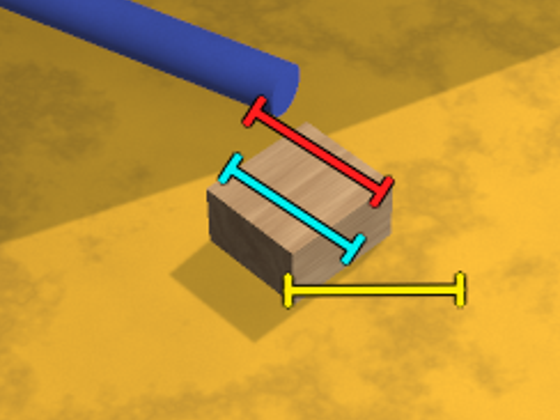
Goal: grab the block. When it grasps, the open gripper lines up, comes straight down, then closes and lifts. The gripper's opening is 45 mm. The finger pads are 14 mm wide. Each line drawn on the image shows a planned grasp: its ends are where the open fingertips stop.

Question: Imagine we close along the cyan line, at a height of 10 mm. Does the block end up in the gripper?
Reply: Yes
